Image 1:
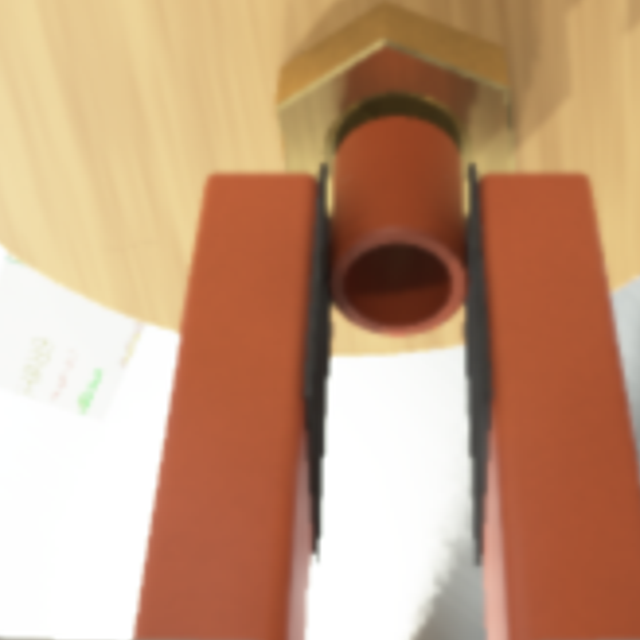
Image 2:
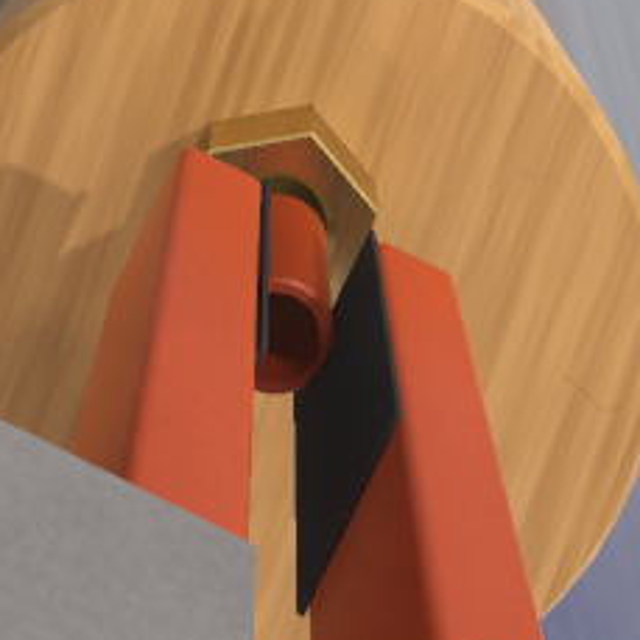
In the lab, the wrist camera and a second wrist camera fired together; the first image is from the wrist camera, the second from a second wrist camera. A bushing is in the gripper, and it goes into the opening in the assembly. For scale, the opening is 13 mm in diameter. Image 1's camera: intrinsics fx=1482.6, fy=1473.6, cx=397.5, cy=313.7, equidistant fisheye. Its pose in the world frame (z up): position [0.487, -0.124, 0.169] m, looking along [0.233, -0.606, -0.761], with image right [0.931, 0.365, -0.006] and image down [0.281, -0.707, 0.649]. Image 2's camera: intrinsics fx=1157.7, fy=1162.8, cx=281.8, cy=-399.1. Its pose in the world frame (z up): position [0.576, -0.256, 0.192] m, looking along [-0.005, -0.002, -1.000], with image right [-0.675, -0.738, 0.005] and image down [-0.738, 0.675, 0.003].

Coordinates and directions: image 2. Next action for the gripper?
It's lined up and straight, so push it straight in.
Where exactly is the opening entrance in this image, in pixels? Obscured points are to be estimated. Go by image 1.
(398, 155)
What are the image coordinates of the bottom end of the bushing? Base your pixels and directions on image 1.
(397, 170)
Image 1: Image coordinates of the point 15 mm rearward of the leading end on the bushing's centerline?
(397, 265)
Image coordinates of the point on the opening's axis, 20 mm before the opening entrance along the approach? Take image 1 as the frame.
(396, 280)
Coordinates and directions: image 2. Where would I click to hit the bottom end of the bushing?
(276, 245)
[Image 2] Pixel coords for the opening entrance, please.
(276, 232)
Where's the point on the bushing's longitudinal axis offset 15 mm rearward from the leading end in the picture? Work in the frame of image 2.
(275, 320)
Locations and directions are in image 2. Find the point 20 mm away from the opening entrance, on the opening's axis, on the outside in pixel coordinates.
(276, 332)
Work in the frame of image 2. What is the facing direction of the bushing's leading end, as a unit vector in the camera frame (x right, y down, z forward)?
[0.00, 0.00, 1.00]
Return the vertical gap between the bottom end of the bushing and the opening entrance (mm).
2.9 mm
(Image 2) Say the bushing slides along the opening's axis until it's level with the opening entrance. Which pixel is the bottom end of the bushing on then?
(276, 232)
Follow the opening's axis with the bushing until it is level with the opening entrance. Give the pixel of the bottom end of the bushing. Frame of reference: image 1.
(398, 154)
